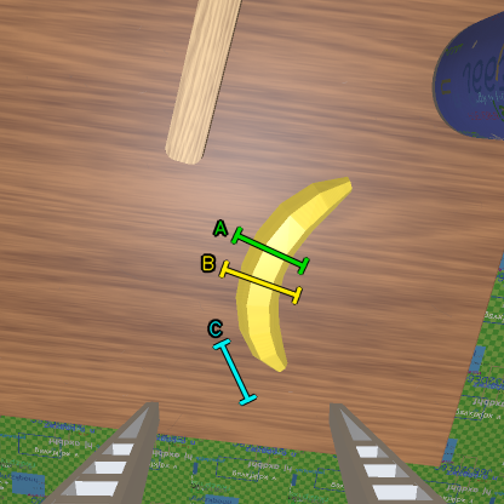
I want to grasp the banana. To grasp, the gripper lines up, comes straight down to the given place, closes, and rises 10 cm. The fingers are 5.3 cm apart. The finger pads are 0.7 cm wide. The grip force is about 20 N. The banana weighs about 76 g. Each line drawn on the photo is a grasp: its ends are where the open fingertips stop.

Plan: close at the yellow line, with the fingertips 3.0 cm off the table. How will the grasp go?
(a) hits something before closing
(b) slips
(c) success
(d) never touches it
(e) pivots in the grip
d
